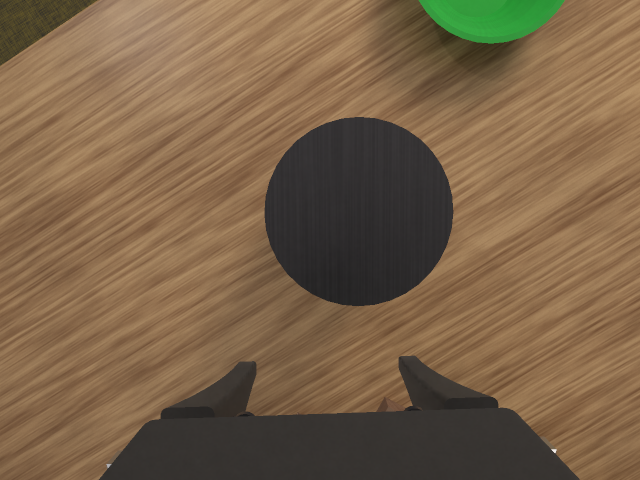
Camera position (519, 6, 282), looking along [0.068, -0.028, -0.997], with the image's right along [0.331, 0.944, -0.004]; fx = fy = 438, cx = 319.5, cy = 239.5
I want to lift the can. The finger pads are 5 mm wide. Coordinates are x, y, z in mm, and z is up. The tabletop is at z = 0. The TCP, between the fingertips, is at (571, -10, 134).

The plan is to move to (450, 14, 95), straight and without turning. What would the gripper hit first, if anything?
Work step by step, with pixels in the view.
Path of the gripper's tip: (327, 365) to (286, 43)
Height above the table: 134 mm to 95 mm
After 80 mm, a finger hits the can at (375, 144).
Answer: The can

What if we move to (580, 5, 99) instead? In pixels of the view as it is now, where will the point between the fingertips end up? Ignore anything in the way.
(366, 343)

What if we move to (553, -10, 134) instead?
(309, 316)

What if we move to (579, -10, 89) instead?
(331, 344)

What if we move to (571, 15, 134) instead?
(396, 341)

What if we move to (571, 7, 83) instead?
(361, 314)

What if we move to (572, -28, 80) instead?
(290, 337)

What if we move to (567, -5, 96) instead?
(334, 321)

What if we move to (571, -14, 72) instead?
(317, 321)
